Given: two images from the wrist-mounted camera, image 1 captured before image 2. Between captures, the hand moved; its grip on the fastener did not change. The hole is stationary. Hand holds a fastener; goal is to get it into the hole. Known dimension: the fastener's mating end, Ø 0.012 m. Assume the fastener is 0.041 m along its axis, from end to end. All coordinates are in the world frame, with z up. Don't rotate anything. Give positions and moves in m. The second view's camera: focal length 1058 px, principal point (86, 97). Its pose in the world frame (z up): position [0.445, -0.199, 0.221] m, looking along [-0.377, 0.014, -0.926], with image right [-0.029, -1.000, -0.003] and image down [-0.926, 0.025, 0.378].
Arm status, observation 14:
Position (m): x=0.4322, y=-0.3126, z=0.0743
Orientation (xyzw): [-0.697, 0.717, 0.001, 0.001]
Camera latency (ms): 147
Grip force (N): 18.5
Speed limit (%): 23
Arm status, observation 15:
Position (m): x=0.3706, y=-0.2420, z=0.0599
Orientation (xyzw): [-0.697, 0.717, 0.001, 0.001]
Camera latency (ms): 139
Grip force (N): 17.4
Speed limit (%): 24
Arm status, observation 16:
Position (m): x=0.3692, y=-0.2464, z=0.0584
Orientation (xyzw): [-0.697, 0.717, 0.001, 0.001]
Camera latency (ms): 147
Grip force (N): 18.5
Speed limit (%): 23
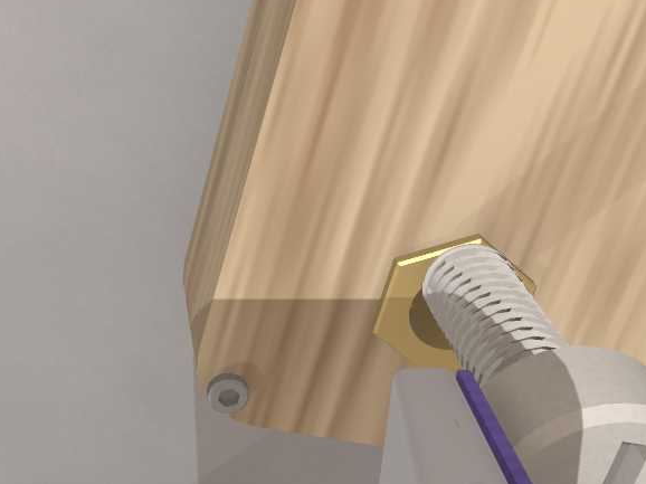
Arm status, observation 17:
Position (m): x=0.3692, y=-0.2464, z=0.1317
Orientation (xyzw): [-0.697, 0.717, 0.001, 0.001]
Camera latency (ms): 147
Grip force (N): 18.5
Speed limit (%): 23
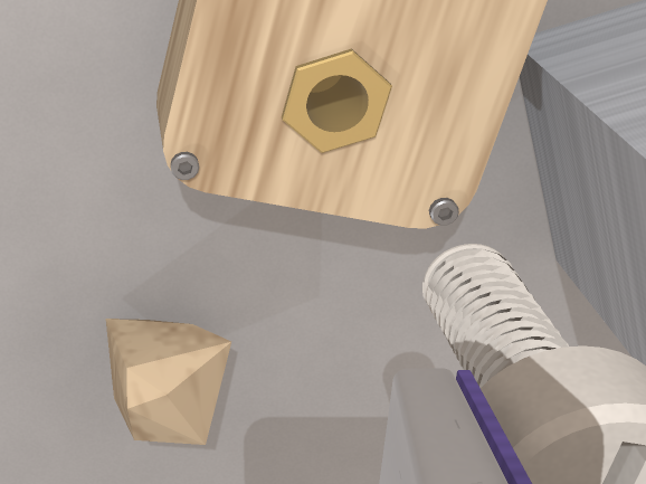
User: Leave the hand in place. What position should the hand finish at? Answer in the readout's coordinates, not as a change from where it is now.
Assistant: x=0.3692, y=-0.2464, z=0.1317
